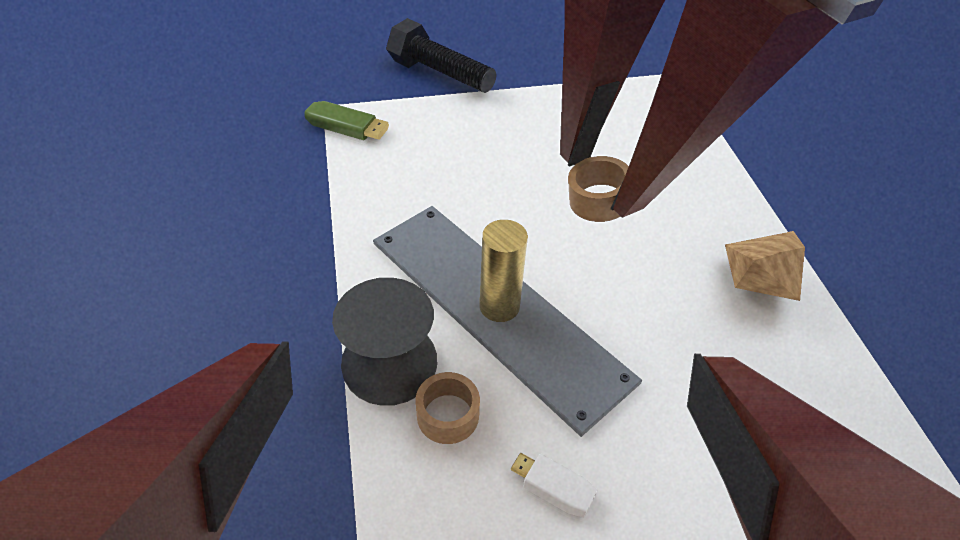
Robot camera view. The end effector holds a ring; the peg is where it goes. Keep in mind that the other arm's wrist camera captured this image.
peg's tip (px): (505, 235)
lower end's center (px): (600, 200)
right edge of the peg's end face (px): (527, 238)
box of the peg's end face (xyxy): [482, 219, 527, 252]
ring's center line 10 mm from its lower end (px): (600, 182)
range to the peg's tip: 28.2 cm
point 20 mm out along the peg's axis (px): (507, 199)
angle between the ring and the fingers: 19°
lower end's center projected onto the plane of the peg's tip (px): (597, 213)
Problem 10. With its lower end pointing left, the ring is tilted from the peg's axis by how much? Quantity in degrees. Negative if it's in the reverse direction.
-10
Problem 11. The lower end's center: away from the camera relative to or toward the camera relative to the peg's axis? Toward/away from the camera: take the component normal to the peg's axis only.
away
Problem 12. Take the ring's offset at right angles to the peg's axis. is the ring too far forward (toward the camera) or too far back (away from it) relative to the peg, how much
too far back, 20.5 mm
